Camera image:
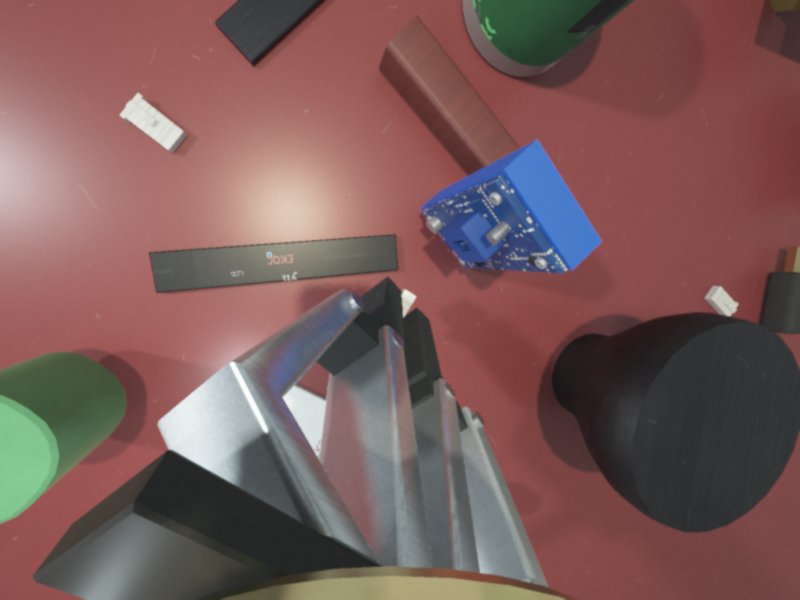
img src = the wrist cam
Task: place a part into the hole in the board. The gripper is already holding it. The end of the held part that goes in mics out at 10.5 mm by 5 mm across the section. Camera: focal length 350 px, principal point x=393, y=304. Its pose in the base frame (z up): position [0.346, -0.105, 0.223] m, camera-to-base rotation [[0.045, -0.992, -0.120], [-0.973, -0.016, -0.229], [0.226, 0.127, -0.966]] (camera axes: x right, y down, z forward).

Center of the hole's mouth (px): x=461, y=246
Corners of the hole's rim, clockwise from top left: x=452, y=241, x=463, y=240, x=471, y=250, x=459, y=251
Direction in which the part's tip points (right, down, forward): [0.52, -0.85, 0.06]
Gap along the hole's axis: 0.029 m
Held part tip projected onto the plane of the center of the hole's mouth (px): x=463, y=241

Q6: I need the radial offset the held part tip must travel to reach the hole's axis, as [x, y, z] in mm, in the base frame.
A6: [-1.3, -1.3, -4.4]

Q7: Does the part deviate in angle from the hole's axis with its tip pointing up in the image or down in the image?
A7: Up

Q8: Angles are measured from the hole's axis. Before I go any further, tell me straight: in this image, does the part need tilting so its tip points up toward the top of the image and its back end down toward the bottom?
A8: No

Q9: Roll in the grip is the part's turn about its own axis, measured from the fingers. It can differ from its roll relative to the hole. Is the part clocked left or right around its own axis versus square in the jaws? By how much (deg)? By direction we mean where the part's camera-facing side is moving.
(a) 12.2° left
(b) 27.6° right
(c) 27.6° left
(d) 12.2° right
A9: a

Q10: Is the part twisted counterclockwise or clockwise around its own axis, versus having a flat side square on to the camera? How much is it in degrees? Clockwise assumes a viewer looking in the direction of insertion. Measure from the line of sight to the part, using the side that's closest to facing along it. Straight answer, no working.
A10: 12.3° clockwise

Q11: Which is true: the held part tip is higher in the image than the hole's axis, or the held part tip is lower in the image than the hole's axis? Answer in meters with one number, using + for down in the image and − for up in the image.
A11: -0.001

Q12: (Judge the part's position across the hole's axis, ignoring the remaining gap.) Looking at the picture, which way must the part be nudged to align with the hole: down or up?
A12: Down

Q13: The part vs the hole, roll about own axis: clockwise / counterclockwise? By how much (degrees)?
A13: 4.0° counterclockwise

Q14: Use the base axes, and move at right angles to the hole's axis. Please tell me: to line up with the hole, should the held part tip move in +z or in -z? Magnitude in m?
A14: 0.004 m -z

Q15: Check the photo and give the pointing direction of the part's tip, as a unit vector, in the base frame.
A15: [0.86, -0.51, -0.04]

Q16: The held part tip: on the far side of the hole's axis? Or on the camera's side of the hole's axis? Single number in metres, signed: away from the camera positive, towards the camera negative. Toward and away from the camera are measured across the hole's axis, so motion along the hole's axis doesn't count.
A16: -0.005
